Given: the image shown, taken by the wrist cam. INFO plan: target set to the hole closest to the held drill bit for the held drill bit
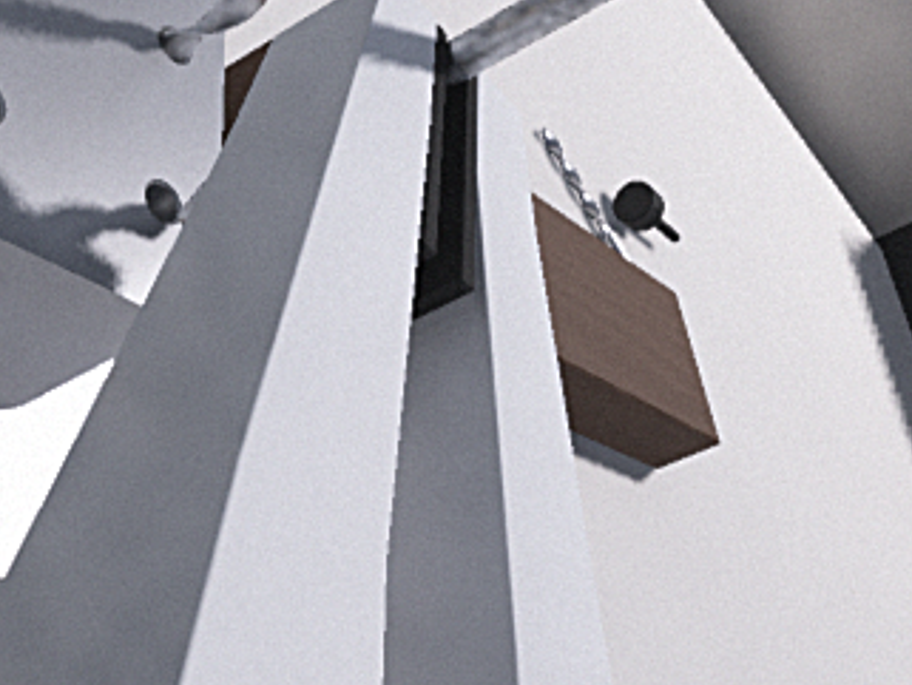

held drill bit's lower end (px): x=188, y=212
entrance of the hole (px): x=163, y=202
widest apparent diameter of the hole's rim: 43 px
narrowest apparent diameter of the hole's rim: 27 px
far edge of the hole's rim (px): x=175, y=195
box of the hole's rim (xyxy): [147, 182, 179, 222]
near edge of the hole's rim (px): x=151, y=208
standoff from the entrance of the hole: 2 mm
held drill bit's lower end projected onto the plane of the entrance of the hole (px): x=173, y=221
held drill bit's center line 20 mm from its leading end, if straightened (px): x=325, y=135
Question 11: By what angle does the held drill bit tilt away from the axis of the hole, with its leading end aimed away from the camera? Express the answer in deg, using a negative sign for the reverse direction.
0
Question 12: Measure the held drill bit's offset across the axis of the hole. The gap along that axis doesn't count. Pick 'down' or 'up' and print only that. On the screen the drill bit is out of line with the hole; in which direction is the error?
down
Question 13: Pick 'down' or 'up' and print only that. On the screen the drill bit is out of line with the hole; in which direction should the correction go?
up
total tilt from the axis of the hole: 0°
